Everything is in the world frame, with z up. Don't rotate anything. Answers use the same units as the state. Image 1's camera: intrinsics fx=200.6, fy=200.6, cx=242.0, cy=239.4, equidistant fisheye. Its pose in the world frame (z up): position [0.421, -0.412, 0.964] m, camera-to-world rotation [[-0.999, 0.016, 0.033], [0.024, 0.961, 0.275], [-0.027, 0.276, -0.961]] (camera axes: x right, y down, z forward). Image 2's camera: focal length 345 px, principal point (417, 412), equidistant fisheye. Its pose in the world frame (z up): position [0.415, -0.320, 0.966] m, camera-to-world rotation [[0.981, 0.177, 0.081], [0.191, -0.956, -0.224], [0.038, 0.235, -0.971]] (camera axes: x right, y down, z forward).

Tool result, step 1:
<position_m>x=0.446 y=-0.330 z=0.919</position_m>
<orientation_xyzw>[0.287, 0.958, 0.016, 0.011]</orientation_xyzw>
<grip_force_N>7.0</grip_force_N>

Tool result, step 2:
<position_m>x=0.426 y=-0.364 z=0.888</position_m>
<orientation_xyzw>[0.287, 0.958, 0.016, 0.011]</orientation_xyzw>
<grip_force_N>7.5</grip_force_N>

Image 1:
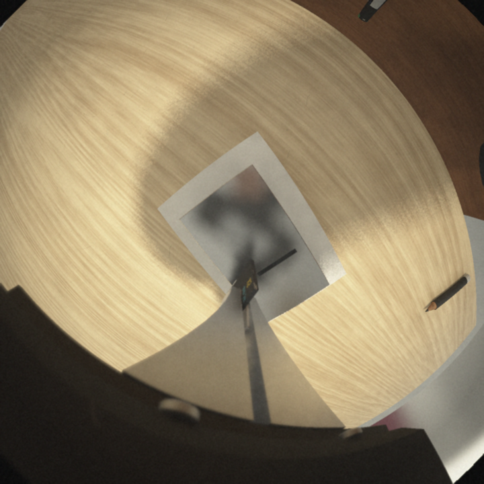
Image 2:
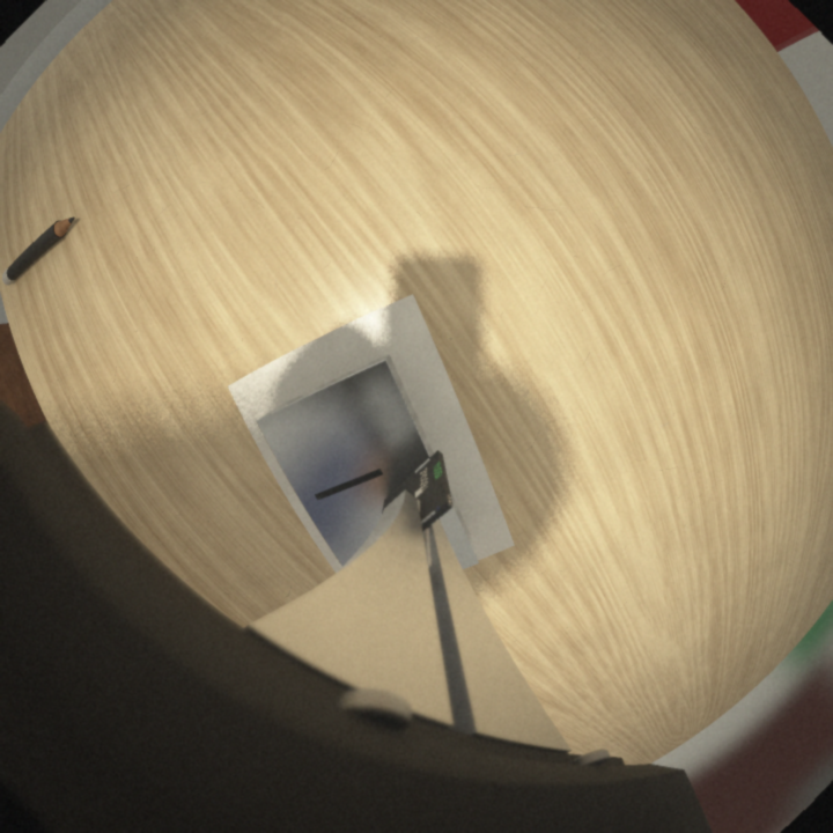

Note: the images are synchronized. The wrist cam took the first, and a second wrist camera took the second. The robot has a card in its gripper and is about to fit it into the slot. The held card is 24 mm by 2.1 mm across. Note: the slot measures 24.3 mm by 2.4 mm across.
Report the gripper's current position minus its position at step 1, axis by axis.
x=-0.020 y=-0.034 z=-0.031

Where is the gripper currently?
x=0.426 y=-0.364 z=0.888
